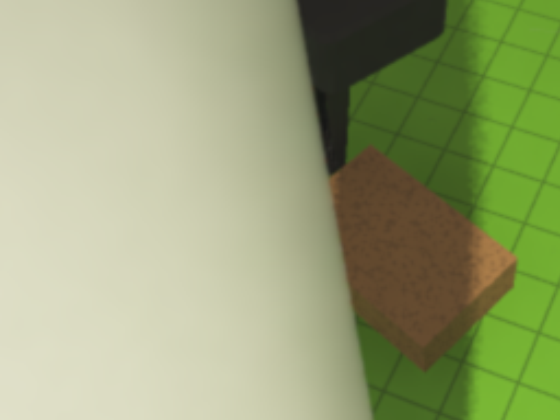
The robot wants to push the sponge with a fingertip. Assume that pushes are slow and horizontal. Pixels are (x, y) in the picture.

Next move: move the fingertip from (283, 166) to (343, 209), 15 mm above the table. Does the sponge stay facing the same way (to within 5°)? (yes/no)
yes
